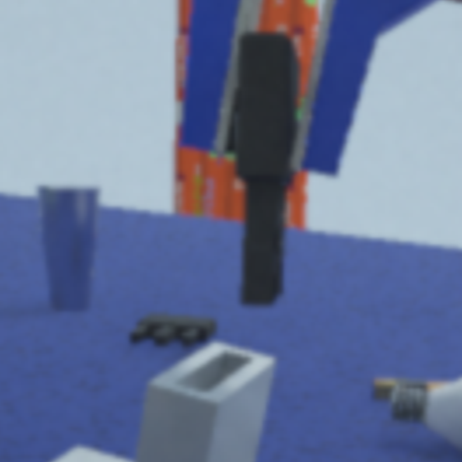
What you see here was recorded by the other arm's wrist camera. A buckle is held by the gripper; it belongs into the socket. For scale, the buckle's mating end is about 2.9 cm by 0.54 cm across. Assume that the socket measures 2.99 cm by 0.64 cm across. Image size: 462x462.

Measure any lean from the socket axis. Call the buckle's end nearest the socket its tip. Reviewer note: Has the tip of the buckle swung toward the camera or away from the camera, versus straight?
The tip has swung 7° toward the camera.

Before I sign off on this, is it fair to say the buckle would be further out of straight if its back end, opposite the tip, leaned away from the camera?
Yes

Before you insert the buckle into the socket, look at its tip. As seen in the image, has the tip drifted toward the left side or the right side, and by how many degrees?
The right side, 9 degrees

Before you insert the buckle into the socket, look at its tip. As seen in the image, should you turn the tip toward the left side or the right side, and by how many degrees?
The left side, 9 degrees

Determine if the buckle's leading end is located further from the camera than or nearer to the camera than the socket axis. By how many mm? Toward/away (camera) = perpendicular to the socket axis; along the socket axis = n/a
Unclear from this view: somewhere between 7.0 mm nearer and 4.0 mm further. I'd look again from closer, or from another side.

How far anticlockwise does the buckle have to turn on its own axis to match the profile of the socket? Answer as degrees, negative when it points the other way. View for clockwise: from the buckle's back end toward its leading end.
-11

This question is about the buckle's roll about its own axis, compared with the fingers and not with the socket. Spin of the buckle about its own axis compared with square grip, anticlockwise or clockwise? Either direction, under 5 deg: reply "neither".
neither

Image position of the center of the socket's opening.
x=216, y=370

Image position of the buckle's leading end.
x=262, y=299

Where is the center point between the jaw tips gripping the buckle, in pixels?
x=261, y=162

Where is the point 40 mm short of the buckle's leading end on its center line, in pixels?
x=272, y=49

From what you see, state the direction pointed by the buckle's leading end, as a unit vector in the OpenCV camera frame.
[-0.03, 0.96, 0.28]

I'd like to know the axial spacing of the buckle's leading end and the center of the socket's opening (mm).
14.5 mm

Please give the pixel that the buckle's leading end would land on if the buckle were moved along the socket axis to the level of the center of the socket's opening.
x=246, y=379

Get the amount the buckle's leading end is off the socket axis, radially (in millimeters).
6.0 mm
